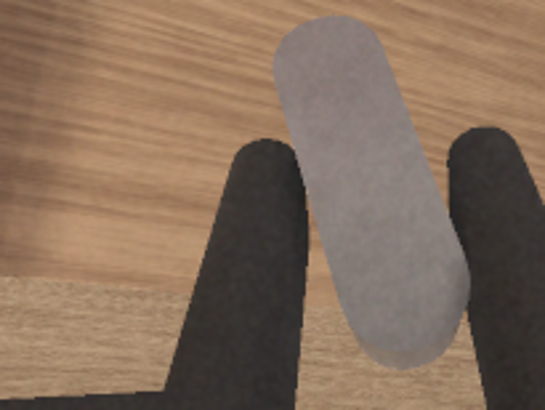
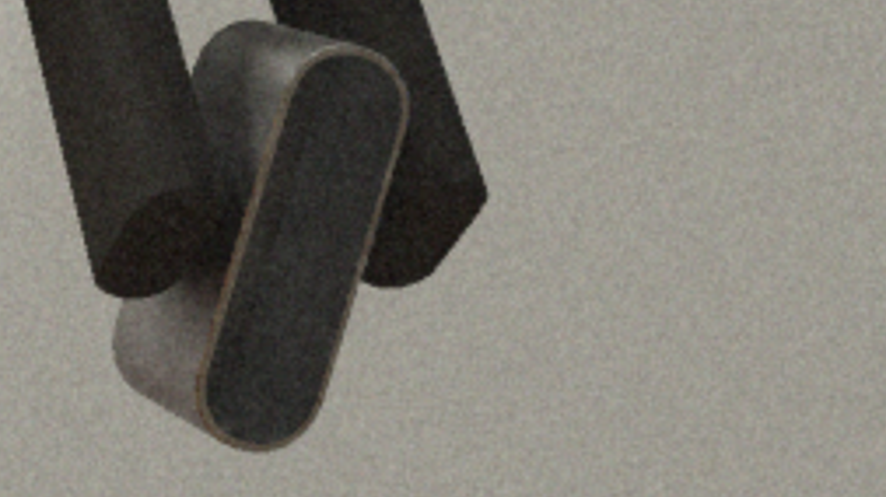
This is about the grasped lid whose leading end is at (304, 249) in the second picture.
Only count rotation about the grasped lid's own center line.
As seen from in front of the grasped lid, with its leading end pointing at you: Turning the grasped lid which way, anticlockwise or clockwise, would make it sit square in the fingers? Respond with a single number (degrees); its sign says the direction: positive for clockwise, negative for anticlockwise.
-16
